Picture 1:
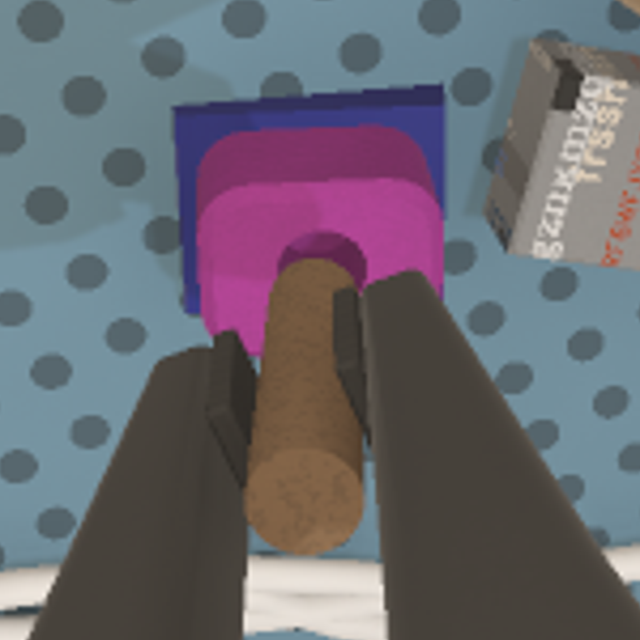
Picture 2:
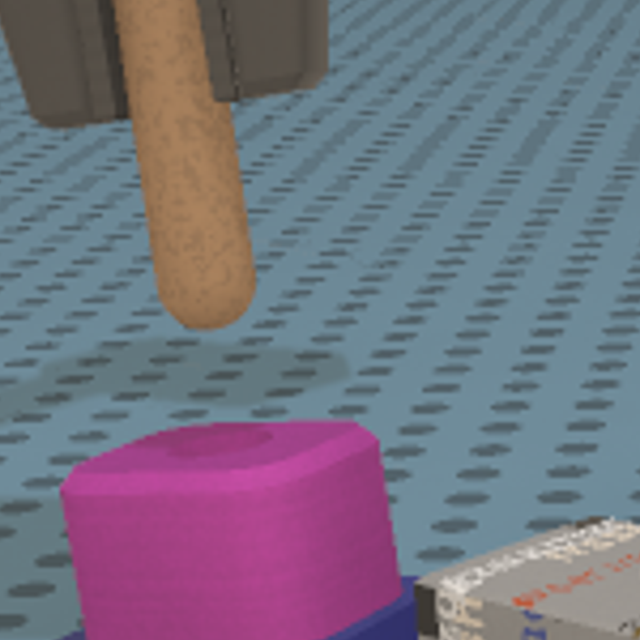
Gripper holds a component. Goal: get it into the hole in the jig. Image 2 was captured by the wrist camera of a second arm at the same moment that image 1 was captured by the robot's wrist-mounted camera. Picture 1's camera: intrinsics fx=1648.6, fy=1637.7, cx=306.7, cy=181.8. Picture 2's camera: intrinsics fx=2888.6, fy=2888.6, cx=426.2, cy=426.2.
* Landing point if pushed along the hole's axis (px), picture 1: x=309, y=242
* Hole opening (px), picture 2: x=220, y=444
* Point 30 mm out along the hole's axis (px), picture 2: x=169, y=142
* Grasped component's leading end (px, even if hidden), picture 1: x=315, y=287
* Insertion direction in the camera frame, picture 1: [-0.06, -0.42, 0.90]
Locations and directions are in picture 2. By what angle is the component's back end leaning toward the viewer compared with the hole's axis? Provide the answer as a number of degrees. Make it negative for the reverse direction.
-9
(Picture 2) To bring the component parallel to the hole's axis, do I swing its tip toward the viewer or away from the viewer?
Away
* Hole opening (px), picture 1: x=321, y=271
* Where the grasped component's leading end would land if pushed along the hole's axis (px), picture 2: x=231, y=435
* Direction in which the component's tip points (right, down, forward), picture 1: [0.02, -0.31, 0.95]
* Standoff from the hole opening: 10.8 mm
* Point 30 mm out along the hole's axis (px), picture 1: x=341, y=412
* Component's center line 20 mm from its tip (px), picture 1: x=311, y=361
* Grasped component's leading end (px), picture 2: x=213, y=329
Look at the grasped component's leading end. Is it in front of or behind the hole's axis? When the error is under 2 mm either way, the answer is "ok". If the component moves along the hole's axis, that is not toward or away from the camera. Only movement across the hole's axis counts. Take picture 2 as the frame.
Behind
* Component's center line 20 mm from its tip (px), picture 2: x=183, y=129
